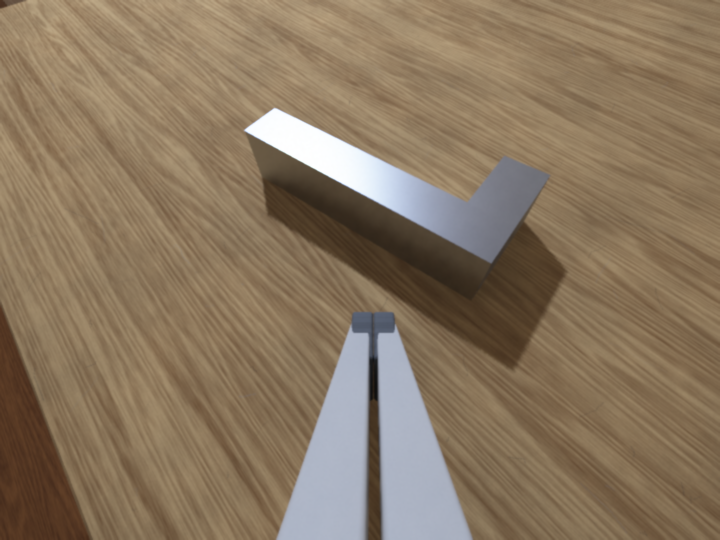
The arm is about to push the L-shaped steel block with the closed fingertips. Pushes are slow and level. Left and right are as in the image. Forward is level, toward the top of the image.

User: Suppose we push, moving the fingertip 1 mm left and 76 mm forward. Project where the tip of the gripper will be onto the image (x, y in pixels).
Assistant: [369, 200]

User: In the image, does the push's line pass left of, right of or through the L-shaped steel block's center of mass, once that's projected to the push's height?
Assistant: Left of it

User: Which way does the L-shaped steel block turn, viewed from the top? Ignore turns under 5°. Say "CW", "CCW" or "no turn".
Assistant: CW
